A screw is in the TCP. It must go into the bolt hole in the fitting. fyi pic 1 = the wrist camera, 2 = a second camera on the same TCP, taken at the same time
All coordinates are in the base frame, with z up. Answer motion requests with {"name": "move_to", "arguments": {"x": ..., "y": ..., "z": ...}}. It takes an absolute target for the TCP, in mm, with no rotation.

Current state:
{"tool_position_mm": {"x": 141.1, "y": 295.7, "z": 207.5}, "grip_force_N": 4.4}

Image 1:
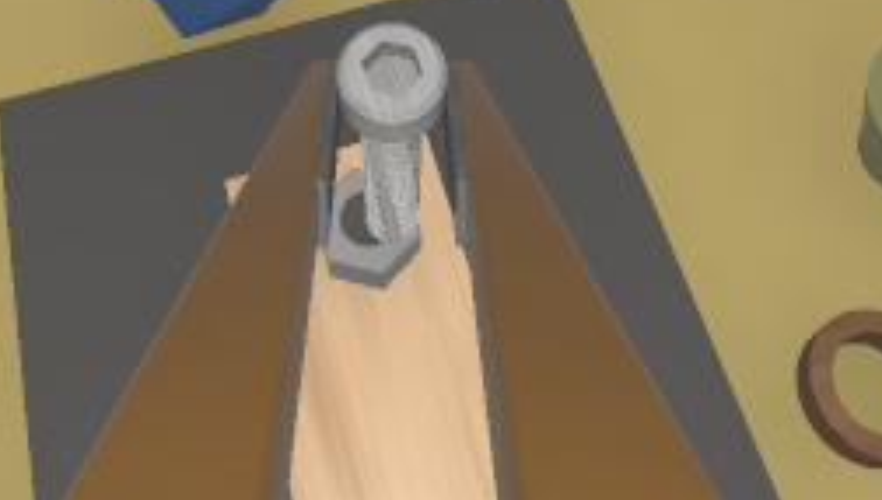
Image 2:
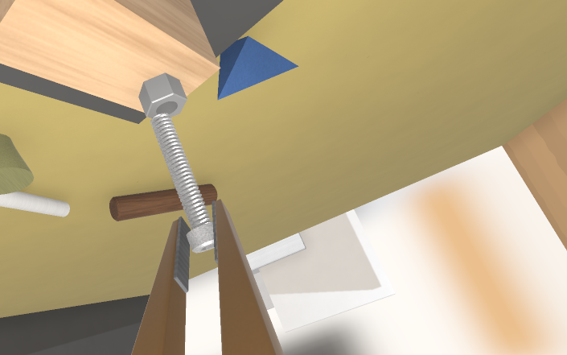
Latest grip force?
4.4 N
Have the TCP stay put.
{"name": "move_to", "arguments": {"x": 141.1, "y": 295.7, "z": 207.5}}
